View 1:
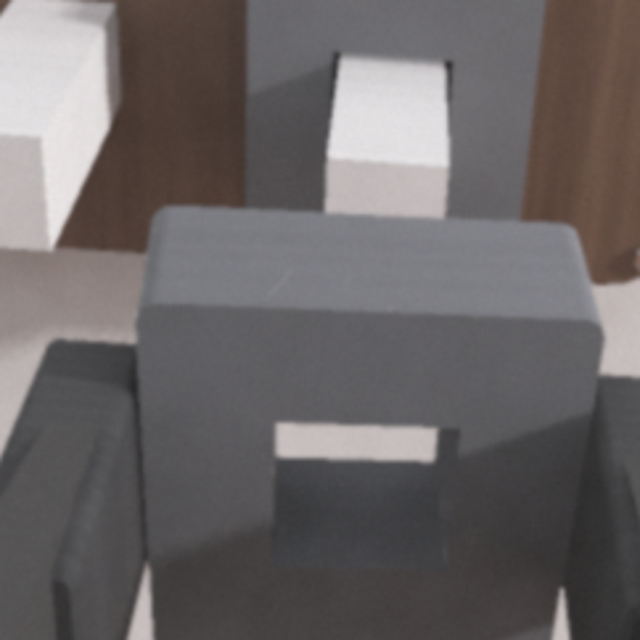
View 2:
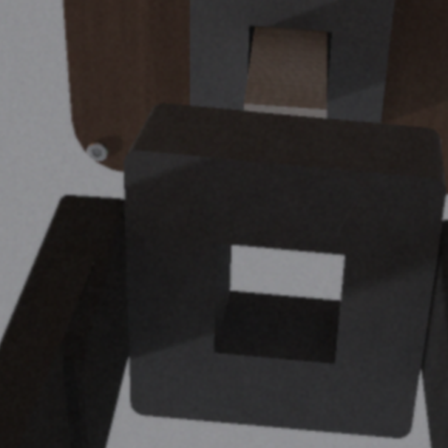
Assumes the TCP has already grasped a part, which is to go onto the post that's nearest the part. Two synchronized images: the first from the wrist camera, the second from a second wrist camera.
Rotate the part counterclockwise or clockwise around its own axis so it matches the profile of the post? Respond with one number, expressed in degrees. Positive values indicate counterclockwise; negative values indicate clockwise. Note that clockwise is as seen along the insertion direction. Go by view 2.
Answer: 0.0

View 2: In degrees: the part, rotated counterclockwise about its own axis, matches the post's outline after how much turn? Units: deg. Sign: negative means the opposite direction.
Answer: 0.0

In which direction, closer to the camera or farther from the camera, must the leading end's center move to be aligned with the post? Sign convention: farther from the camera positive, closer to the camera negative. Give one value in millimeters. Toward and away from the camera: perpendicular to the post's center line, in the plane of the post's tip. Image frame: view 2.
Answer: 2.2

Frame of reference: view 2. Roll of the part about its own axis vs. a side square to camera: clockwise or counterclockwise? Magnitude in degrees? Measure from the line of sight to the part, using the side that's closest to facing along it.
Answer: counterclockwise, 5.9 deg

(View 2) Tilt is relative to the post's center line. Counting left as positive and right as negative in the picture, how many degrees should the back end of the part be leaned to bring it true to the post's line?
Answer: -3.4°

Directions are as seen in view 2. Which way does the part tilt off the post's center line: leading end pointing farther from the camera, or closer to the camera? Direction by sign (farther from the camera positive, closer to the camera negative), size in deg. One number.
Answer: 3.9
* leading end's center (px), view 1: [359, 392]
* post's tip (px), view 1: [384, 219]
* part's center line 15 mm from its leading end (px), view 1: [363, 487]
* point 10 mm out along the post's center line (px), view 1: [383, 256]
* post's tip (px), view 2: [283, 145]
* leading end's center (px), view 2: [288, 245]
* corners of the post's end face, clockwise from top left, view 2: [243, 103], [327, 109], [321, 184], [241, 179]
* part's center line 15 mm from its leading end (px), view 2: [278, 298]
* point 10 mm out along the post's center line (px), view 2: [281, 172]
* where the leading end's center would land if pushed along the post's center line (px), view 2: [294, 133]
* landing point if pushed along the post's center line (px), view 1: [369, 236]

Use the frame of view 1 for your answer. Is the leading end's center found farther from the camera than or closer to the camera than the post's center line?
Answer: farther

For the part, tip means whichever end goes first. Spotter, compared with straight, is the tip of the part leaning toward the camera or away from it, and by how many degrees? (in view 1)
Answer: Toward the camera, 3.9°
